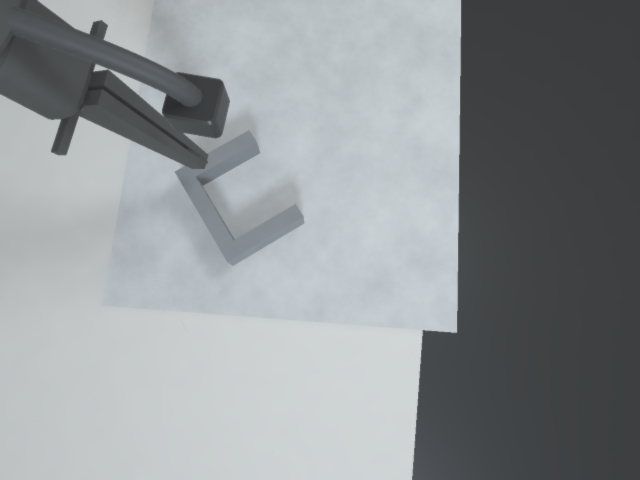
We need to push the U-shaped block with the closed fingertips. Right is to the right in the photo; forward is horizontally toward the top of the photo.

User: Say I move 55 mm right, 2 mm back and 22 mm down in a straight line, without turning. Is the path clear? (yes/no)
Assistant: yes
